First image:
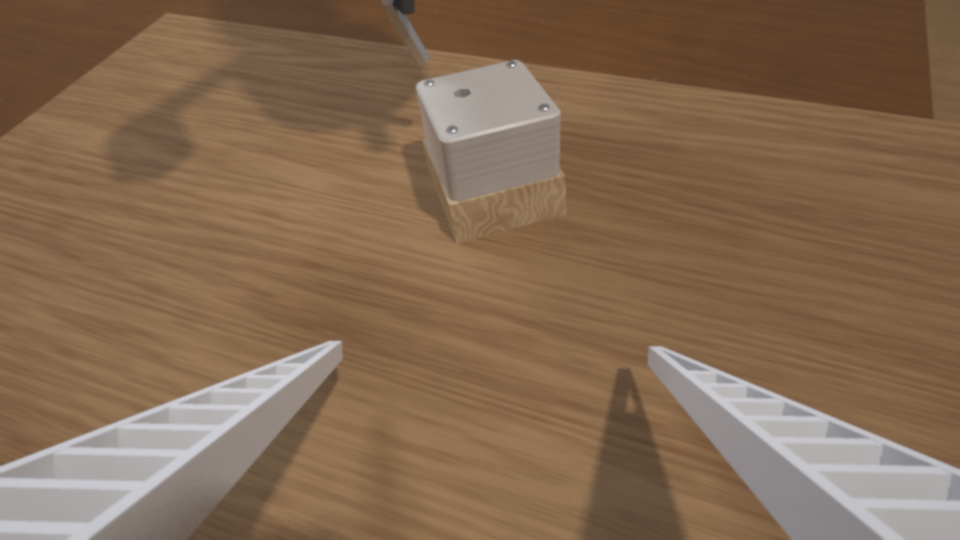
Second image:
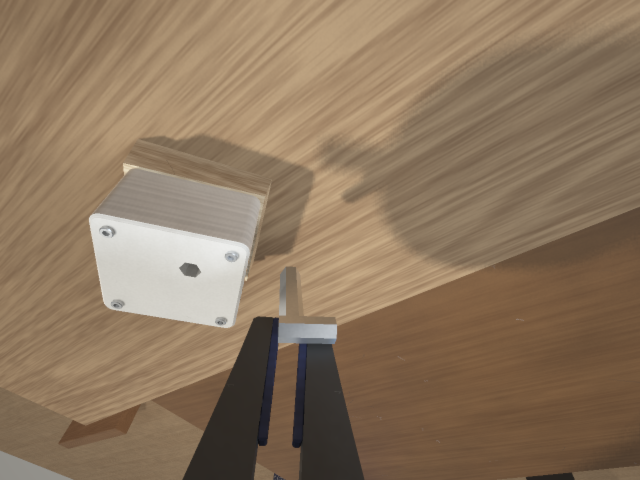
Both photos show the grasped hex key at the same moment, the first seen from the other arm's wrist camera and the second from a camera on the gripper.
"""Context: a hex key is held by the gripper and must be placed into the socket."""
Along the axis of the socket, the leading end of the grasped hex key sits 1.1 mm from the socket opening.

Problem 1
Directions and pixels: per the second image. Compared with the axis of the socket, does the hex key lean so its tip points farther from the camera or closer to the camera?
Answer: Farther
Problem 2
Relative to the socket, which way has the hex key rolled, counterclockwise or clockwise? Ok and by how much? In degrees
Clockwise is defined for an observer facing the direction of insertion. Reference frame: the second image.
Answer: 10° counterclockwise
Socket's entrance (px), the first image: (462, 93)
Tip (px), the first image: (423, 60)
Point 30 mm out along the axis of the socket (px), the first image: (452, 16)
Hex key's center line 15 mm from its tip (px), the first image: (405, 30)
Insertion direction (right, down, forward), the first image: [0.09, 0.69, 0.72]
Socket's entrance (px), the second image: (190, 270)
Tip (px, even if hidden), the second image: (290, 273)
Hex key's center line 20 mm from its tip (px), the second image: (291, 305)
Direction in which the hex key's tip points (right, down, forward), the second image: [-0.09, -0.35, 0.93]
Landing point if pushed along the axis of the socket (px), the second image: (290, 271)
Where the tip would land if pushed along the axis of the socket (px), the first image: (423, 62)
